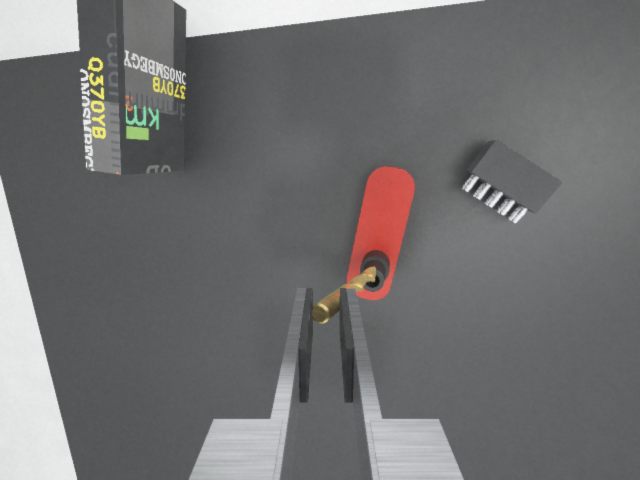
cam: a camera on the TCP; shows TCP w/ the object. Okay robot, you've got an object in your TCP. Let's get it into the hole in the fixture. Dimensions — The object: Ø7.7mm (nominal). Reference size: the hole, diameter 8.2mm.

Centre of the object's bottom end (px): [372, 273]
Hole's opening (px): [372, 280]
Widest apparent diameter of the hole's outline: 15 px
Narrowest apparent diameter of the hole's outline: 14 px
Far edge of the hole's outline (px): [370, 287]
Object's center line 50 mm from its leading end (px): [337, 300]
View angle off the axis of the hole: 20°
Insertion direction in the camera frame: [0.20, -0.23, 0.95]
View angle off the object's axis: 22°
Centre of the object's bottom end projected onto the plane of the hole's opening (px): [372, 272]
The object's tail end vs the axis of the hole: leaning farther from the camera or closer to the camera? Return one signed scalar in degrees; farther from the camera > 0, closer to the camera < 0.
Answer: -2
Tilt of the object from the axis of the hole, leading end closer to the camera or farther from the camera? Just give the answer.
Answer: Farther
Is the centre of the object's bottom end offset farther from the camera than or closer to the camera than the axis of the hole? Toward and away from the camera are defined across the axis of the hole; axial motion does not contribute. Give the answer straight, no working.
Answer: Closer
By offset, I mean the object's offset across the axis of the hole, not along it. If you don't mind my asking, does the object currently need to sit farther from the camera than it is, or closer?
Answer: farther
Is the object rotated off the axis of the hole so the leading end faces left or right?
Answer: Right
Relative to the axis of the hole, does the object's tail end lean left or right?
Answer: Left
